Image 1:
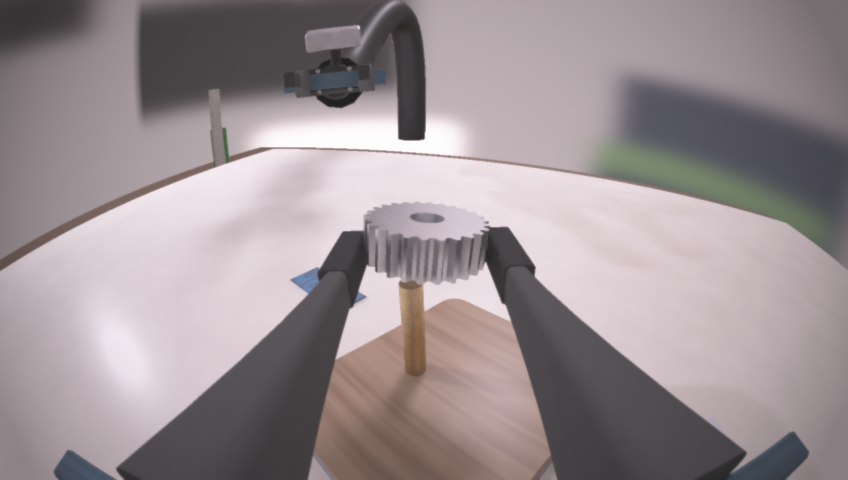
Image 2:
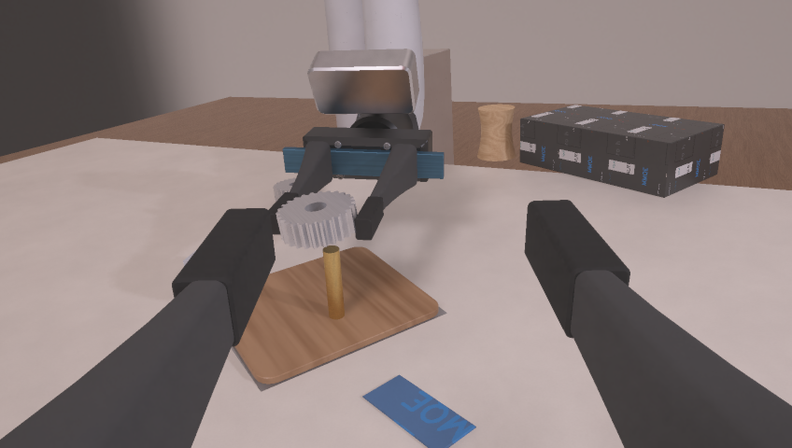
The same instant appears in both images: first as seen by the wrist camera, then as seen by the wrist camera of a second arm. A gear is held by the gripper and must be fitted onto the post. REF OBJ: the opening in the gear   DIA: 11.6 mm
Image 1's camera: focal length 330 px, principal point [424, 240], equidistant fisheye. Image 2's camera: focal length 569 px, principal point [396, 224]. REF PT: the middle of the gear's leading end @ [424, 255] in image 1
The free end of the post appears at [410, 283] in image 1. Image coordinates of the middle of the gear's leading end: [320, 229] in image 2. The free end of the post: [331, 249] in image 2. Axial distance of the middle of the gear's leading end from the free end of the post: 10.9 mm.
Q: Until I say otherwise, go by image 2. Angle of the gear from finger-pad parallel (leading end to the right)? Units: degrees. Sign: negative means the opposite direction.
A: 5
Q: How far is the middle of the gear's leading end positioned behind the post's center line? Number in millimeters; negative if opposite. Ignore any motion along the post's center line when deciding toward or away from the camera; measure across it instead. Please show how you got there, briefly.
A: Image 2: leading end at [320, 229], post at [331, 249]
Image 1: leading end at [424, 255], post at [410, 283]
Let g be the gap along the axis, d the offset away from image 2's camera, and s the offset to the right in image 2
s ≈ -4.6 mm
In image 2 it looks 10.7 mm out along the axis: 0.88 g + 0.47 d = 10.7
In image 1 it looks 9.1 mm out along the axis: 0.87 g - 0.47 d - 0.14 s = 9.1
Solving: g = 10.9 mm, d = 2.3 mm
Answer: 2.3
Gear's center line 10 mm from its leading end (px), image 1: [426, 228]
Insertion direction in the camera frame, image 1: [0.03, 0.93, 0.38]
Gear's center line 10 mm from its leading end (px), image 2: [316, 213]
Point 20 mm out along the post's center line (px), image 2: [328, 215]
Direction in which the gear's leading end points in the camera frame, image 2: [0.13, 0.89, 0.44]
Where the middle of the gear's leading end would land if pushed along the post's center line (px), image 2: [322, 248]
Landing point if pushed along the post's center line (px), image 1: [425, 283]
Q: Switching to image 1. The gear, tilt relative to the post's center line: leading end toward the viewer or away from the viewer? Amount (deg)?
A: Toward, 1°
